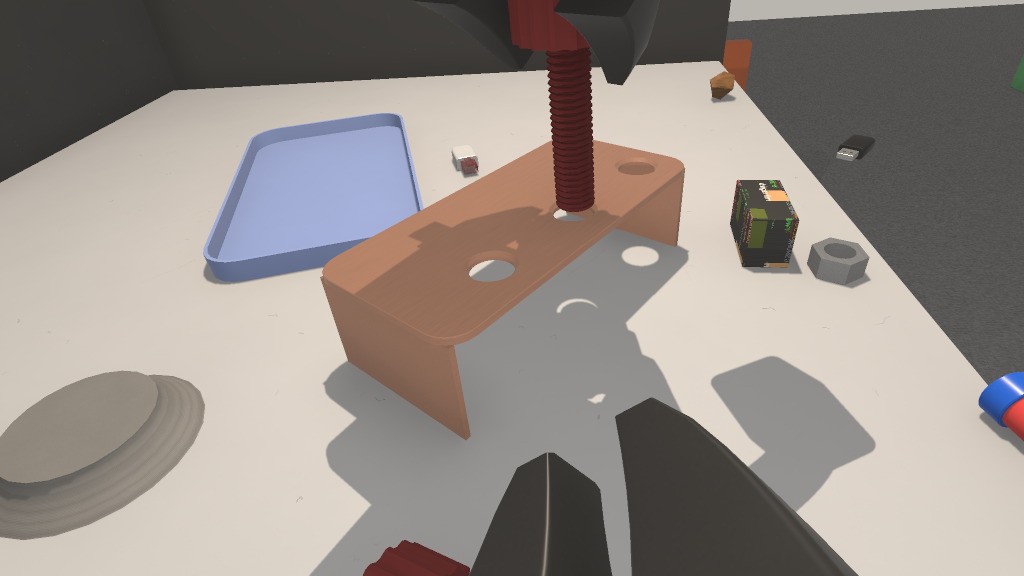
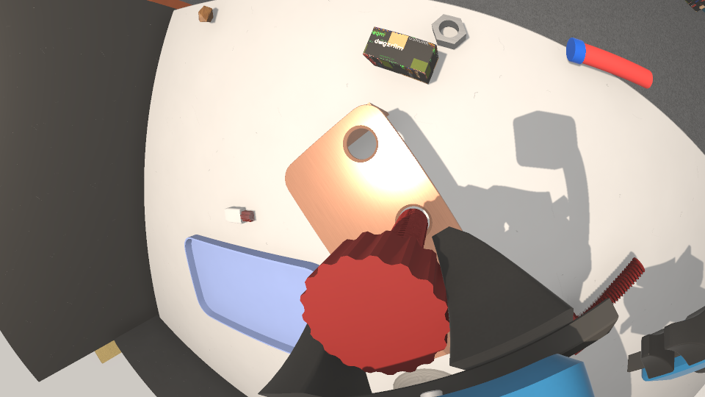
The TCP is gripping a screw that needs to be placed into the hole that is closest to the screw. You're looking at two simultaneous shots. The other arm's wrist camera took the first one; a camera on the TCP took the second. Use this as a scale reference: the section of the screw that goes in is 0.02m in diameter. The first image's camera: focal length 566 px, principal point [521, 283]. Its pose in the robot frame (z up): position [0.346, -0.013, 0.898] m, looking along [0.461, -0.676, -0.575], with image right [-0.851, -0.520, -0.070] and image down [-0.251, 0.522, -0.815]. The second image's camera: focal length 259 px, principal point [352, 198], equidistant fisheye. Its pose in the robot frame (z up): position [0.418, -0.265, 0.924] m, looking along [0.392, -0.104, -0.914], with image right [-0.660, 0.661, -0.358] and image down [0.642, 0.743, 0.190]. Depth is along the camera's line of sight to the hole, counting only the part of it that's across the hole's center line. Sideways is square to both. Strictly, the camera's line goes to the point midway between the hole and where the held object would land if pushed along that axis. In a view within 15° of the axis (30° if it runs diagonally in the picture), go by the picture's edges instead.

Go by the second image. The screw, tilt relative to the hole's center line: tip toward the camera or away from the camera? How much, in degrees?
1 degree toward
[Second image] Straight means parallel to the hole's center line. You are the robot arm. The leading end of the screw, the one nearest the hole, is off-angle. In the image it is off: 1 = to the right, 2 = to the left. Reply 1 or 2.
2
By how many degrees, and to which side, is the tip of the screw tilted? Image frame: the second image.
2° to the left
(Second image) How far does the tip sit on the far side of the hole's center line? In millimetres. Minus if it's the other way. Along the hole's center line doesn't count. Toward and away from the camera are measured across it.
-1.1
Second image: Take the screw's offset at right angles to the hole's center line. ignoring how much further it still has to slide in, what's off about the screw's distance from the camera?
it's too close
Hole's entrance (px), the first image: [573, 209]
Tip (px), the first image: [575, 203]
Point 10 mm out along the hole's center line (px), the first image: [572, 191]
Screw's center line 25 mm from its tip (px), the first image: [573, 157]
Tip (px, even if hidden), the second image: [413, 222]
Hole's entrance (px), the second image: [413, 222]
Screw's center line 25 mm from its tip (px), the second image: [407, 236]
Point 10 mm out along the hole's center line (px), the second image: [411, 227]
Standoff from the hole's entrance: 3.4 mm
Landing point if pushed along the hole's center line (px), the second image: [413, 221]
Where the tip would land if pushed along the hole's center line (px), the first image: [575, 209]
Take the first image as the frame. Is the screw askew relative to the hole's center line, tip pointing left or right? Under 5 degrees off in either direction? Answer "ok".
ok
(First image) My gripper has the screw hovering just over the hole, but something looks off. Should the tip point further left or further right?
Further left.
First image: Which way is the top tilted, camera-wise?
Toward the camera.
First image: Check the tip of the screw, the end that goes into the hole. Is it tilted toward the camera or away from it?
Away from it
